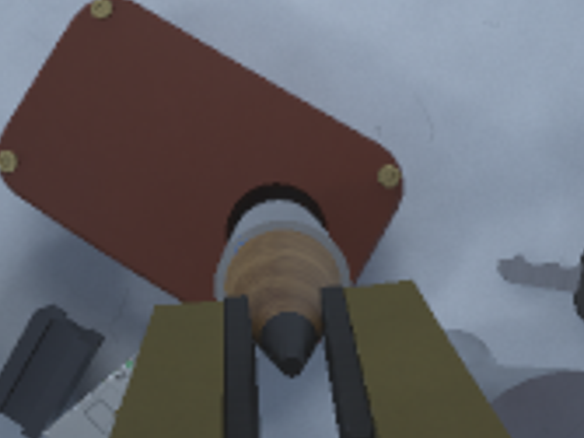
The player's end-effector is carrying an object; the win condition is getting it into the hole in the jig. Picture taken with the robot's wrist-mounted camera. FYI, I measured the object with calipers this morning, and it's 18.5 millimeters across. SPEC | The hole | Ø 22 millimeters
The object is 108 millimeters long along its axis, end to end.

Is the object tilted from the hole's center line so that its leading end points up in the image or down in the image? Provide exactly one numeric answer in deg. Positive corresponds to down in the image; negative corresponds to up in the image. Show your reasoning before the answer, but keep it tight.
Leading end at (278, 240)
50 mm back along its center line: (281, 272)
If it were straight, that would be at (274, 251)
The difference has a component of 20.7 px down in the image
At about 6.45 px/mm, that's 20.7 / 6.45 = 3.2 mm
Its tail end leans asin(3.2 / 50) = 4° that way, so its leading end points up in the image
Final answer: -4

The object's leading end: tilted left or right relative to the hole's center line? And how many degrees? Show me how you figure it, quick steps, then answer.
Leading end at (278, 240)
50 mm back along its center line: (281, 272)
If it were straight, that would be at (274, 251)
The difference has a component of 7.2 px right
At about 6.56 px/mm, that's 7.2 / 6.56 = 1.1 mm
Its tail end leans asin(1.1 / 50) = 1° that way, so its leading end points left
Final answer: 1° left
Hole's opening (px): (276, 233)
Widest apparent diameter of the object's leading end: 77 px
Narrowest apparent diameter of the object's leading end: 75 px

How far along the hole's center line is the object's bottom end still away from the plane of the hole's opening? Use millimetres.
Hard to tell from nearly end-on: roughly 0 to 4 mm. A side view would help.
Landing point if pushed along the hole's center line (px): (278, 240)
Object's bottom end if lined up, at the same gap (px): (276, 233)
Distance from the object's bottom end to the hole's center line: 1.5 mm
